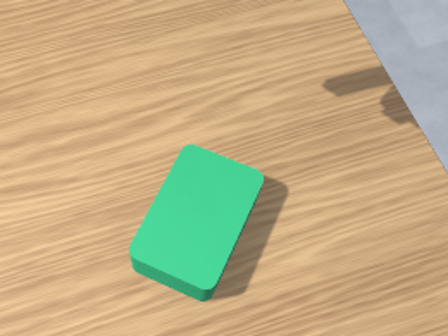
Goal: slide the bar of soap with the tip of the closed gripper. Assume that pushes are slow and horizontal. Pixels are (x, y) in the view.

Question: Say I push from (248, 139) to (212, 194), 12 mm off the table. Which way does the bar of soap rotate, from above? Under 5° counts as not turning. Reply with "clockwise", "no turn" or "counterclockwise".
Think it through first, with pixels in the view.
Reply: In the view, it goes mostly down.
The center of mass is at (196, 221).
The push's line passes through the center of mass.
Pushing down, through the center of mass, slides it with almost no turn.
Answer: no turn
